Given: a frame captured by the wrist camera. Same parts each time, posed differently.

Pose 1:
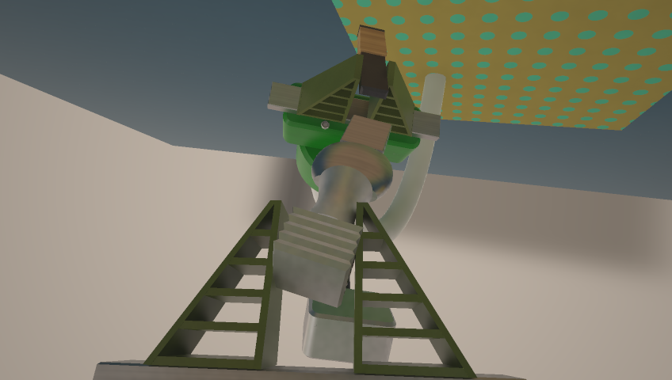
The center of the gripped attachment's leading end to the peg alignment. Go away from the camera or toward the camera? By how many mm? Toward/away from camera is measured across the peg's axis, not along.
Toward, 4.5 mm

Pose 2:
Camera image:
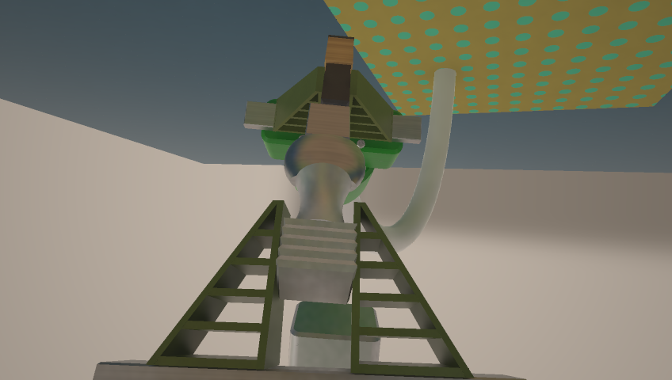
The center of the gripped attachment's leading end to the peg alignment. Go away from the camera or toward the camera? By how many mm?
Away, 2.9 mm

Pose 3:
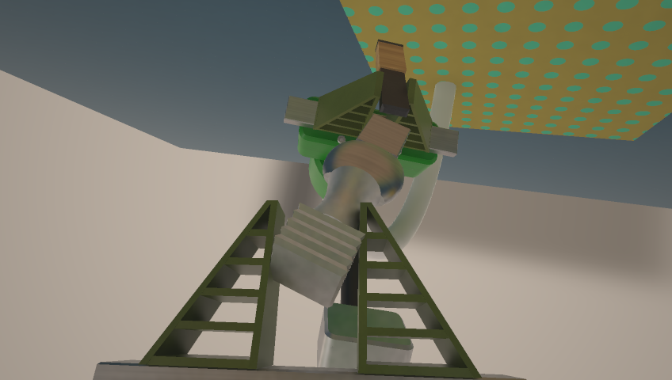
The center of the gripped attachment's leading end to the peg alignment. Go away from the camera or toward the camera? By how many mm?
Away, 0.9 mm

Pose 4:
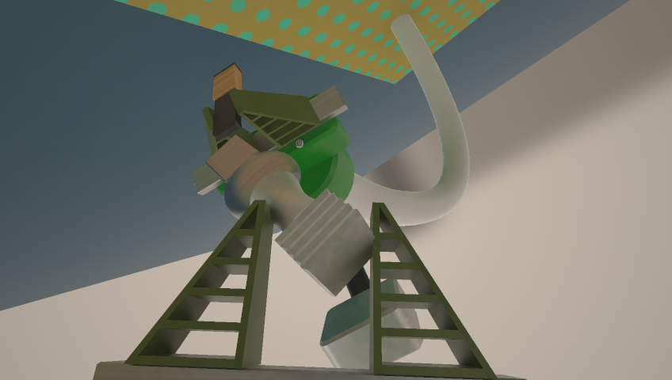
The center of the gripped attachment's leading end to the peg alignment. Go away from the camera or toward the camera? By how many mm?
0.0 mm

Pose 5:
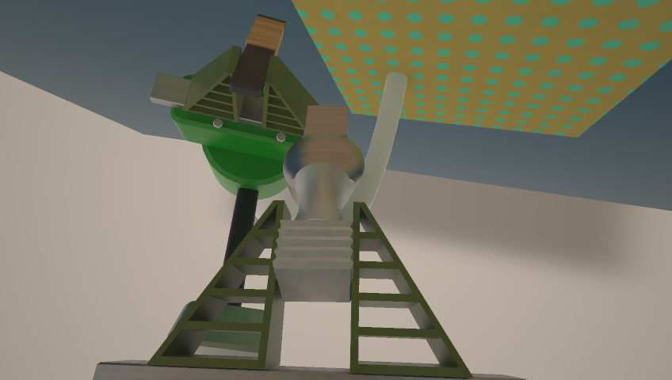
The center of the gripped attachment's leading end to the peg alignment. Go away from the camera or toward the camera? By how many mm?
Toward, 0.2 mm

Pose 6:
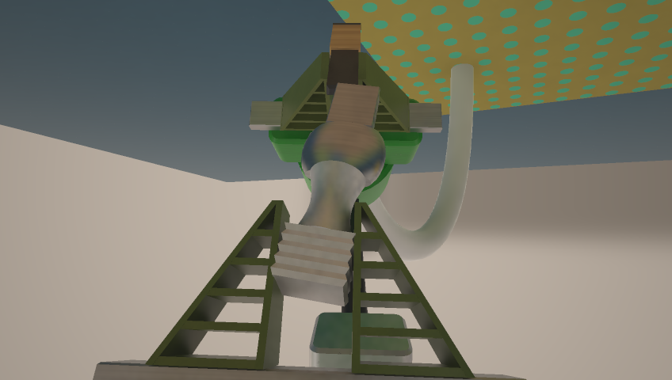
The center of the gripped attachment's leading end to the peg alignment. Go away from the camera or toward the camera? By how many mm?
Away, 0.7 mm
